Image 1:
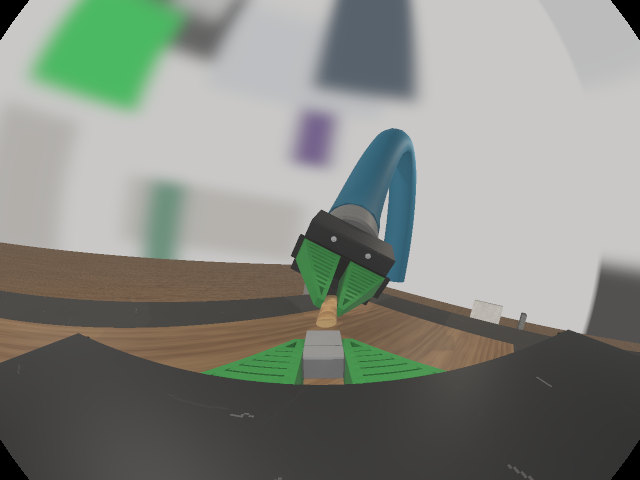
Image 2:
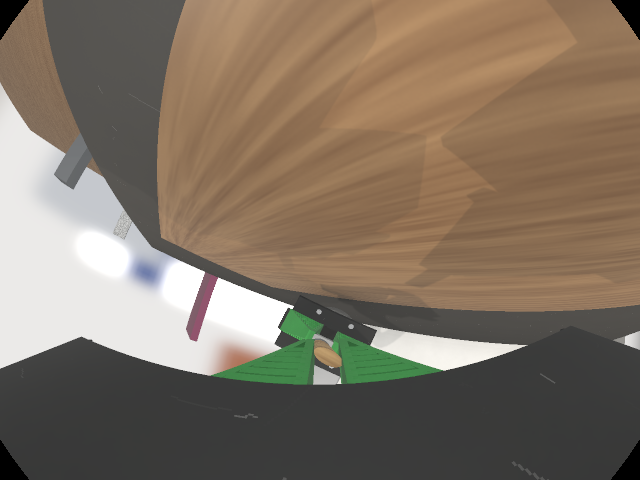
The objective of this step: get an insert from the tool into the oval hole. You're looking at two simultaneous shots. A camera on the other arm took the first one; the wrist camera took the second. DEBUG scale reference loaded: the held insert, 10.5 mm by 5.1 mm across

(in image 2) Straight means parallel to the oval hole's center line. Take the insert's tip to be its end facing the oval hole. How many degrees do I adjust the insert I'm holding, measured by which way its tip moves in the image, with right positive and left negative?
4°
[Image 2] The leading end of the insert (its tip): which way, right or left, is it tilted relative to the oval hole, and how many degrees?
Left, 4°
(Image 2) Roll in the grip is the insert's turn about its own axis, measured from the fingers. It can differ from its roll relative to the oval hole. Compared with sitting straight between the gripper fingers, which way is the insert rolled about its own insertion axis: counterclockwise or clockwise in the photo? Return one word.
clockwise
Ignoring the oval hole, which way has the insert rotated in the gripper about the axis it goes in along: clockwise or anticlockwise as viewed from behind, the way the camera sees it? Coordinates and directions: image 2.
clockwise
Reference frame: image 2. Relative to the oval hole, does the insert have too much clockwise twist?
Yes.
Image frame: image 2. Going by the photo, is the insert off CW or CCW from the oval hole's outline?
It's off 4° CW.
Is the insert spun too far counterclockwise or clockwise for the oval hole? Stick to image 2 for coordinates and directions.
Clockwise
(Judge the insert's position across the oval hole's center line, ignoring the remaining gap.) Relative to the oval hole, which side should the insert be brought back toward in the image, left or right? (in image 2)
Left
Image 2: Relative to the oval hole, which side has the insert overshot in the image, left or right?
Right
